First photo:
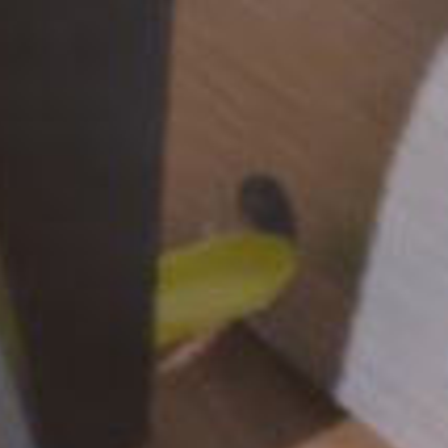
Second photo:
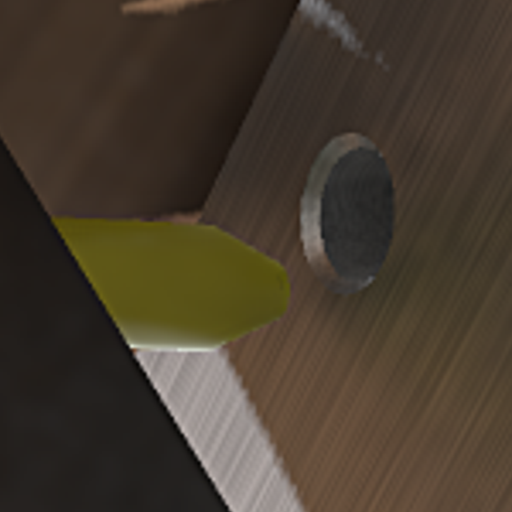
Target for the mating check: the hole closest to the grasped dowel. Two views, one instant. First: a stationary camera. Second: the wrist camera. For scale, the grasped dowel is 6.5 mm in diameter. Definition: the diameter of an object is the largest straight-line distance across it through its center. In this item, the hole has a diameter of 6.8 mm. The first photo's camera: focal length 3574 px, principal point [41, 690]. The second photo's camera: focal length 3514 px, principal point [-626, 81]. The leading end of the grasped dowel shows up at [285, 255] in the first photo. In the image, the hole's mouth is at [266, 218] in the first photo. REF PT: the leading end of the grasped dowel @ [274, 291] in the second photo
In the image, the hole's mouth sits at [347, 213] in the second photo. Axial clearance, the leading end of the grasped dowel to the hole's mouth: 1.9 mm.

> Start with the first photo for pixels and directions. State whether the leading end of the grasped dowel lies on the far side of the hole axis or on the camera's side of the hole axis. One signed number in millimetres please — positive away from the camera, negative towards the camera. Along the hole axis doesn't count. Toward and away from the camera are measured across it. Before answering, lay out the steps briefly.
The first photo: tip at [285, 255], hole at [266, 218]
The second photo: tip at [274, 291], hole at [347, 213]
Let g be the gap along the axis, d the offset away from the first photo's camera, and s the offset downward in the first photo
s ≈ 3.3 mm
In the first photo it looks -0.7 mm out along the axis: 0.83 g + 0.55 d = -0.7
In the second photo it looks 4.2 mm across the axis (down is positive): -1.0 d + 0.02 s = 4.2
Solving: g = 1.9 mm, d = -4.1 mm
Answer: -4.1
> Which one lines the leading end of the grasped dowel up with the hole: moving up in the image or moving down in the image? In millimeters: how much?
up, 3.3 mm
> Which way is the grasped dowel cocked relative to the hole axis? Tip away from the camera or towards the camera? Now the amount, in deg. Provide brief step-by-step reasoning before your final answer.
If it were straight, the grasped dowel would be seen about 56° from end-on
It's seen about 56° from end-on
Its back end leans 56 - 56 = 0°
Answer: 0°
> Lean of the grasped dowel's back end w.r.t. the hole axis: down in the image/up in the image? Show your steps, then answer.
Tip at [285, 255]
10 mm back along its center line: [187, 291]
If it were straight, that would be at [184, 284]
The difference has a component of 7.4 px down in the image
At about 12.69 px/mm, that's 7.4 / 12.69 = 0.6 mm
Its back end leans asin(0.6 / 10) = 3° that way, so its tip points up in the image
Answer: down
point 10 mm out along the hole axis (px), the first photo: [166, 246]
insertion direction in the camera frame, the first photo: [0.84, -0.29, 0.47]
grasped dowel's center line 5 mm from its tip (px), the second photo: [186, 287]
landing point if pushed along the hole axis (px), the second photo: [305, 293]
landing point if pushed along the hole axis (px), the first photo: [304, 249]
